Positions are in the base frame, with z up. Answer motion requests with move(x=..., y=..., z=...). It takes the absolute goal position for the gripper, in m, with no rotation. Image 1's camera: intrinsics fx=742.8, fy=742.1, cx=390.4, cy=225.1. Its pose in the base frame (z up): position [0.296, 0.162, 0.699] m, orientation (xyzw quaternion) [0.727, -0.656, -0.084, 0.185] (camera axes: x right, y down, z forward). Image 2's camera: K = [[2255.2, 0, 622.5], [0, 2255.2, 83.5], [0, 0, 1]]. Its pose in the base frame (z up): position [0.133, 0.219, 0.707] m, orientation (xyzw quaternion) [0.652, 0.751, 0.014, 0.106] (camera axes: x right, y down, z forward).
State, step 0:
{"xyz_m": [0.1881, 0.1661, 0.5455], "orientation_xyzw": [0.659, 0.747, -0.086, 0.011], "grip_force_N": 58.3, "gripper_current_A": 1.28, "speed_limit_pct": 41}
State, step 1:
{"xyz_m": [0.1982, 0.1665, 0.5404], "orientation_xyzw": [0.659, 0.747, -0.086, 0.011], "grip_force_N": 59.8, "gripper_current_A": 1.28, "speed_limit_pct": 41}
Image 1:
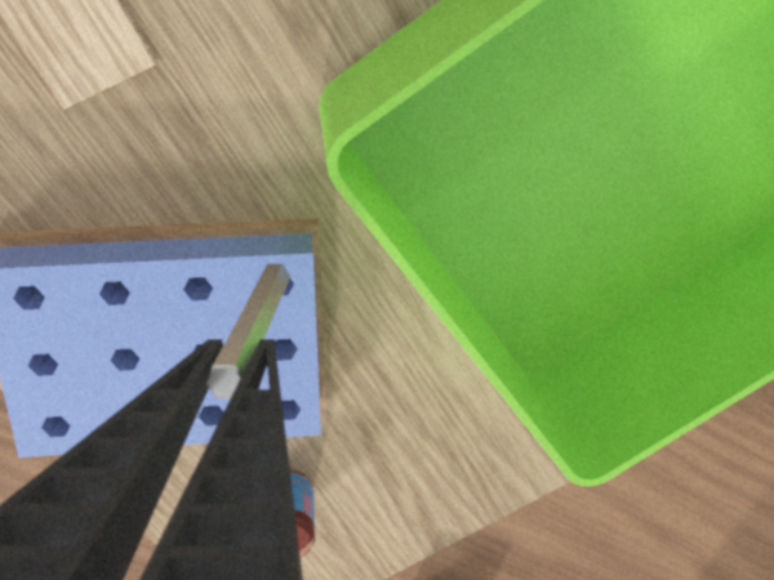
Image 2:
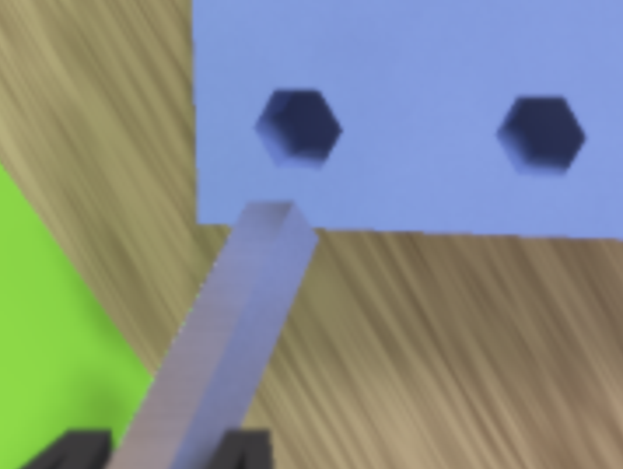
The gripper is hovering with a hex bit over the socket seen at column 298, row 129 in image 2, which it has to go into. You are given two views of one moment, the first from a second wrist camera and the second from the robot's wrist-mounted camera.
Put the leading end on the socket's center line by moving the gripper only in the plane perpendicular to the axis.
move(x=0.1893, y=0.1648, z=0.5404)
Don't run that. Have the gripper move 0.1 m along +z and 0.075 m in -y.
move(x=0.1982, y=0.0915, z=0.6404)
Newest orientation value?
[0.659, 0.747, -0.086, 0.011]
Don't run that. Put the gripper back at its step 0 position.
move(x=0.1881, y=0.1661, z=0.5455)
